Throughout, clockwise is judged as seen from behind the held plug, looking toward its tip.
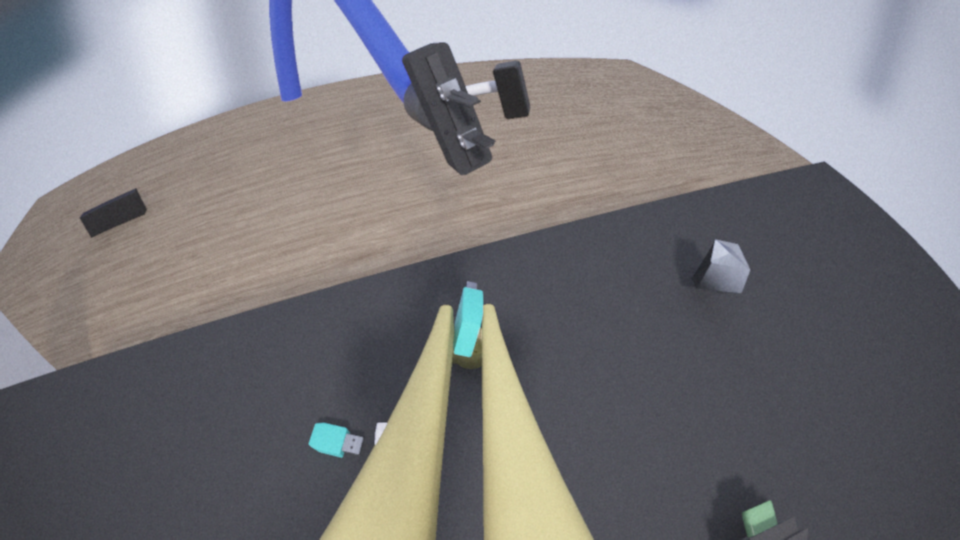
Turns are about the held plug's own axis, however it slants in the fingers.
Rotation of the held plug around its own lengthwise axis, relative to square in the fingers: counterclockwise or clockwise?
Clockwise
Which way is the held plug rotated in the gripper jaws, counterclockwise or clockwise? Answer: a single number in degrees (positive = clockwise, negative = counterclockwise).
15
